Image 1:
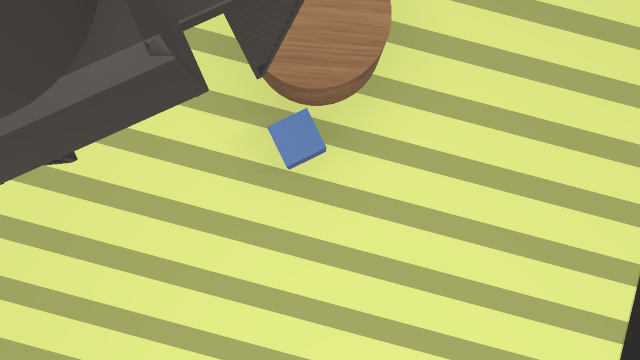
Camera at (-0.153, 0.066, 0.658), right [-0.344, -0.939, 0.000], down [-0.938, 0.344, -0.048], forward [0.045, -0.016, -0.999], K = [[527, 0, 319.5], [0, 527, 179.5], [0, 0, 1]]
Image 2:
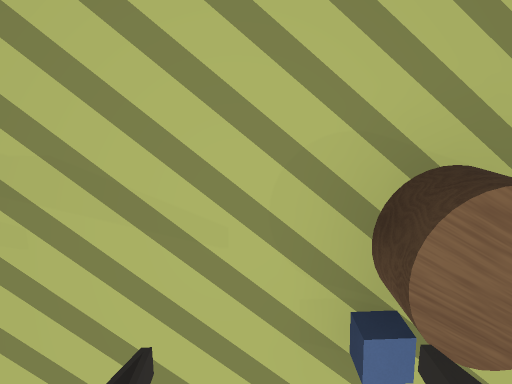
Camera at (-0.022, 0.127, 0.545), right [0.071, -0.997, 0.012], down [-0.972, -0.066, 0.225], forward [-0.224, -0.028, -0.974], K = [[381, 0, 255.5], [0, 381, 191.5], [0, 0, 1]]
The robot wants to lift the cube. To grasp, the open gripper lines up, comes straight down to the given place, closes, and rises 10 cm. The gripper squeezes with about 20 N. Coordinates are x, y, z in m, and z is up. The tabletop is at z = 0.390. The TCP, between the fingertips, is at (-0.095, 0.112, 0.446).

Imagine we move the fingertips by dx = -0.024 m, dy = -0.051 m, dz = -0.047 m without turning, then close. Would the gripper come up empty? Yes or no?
No

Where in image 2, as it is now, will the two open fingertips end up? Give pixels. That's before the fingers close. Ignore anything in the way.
(297, 344) and (478, 343)

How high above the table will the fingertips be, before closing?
0.009 m
